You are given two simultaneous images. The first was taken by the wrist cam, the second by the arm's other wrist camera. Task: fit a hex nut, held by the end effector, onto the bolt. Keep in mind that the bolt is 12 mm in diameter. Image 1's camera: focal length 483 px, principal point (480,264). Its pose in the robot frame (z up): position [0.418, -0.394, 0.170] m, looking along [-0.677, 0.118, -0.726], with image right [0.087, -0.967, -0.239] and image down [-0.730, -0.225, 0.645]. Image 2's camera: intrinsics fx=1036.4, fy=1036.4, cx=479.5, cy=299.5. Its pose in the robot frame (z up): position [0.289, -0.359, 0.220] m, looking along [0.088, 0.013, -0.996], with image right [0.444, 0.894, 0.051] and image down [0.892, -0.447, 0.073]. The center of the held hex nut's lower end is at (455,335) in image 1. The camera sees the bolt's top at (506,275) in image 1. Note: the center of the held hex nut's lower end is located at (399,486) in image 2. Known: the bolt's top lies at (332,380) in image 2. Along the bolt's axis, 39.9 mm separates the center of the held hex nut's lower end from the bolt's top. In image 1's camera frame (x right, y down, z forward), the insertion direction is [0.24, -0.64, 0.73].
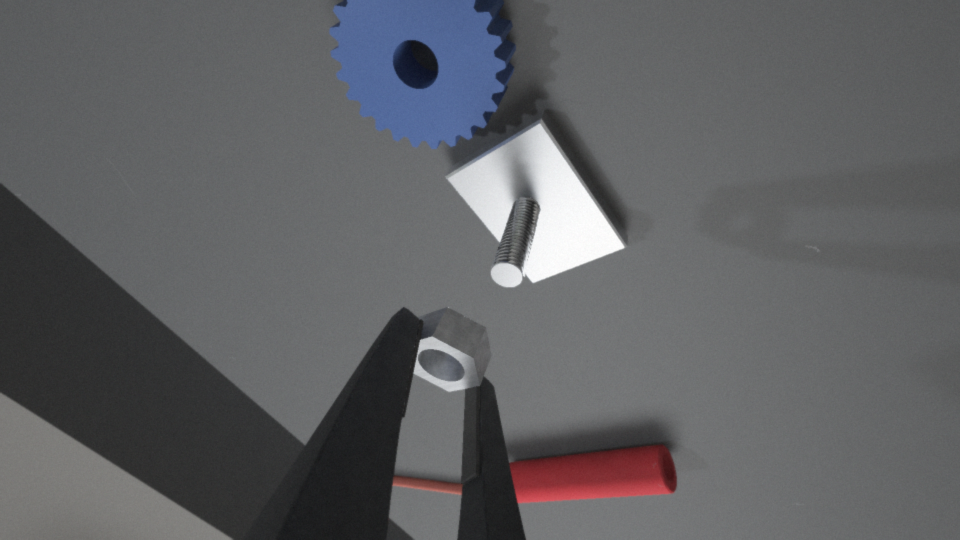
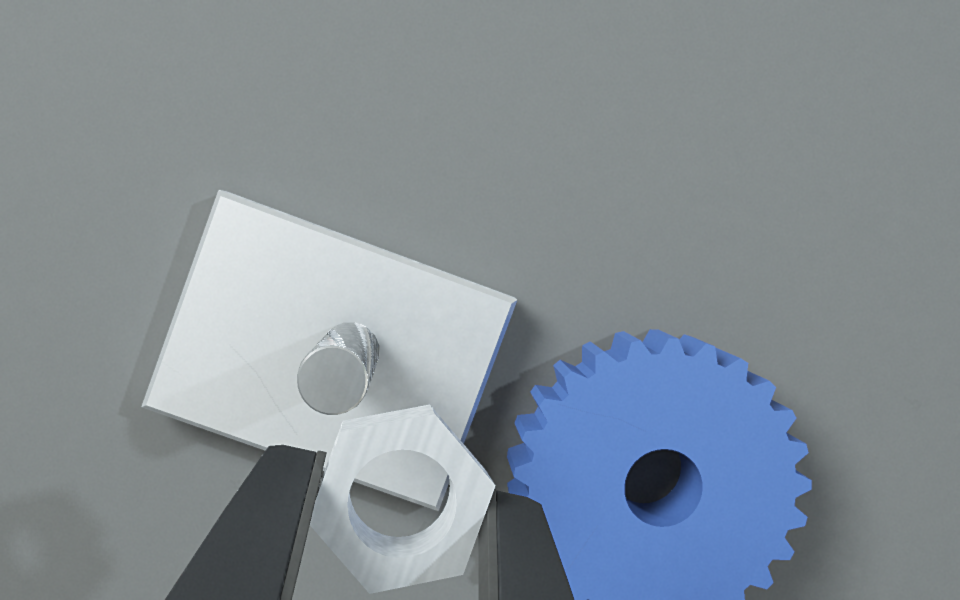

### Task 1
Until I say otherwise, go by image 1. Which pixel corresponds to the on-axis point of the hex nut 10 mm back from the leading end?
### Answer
(441,365)
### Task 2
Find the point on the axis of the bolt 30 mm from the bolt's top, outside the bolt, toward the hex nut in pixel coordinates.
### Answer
(486,342)
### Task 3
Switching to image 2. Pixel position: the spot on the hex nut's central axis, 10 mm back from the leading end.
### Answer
(402,503)
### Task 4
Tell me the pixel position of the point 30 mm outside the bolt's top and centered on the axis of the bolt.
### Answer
(312,414)
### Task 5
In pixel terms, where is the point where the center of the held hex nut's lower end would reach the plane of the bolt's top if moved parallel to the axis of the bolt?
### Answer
(406,425)
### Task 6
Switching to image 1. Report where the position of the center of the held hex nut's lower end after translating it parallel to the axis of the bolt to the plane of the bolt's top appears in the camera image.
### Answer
(489,243)
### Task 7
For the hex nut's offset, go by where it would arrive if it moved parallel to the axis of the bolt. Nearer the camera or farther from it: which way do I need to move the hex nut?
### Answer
Farther from it.
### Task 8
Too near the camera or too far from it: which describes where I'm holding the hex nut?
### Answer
Too near the camera.
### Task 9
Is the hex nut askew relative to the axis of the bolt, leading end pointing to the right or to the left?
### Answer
Right
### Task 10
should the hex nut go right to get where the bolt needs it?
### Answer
yes
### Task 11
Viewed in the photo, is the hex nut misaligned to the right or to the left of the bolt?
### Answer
Left
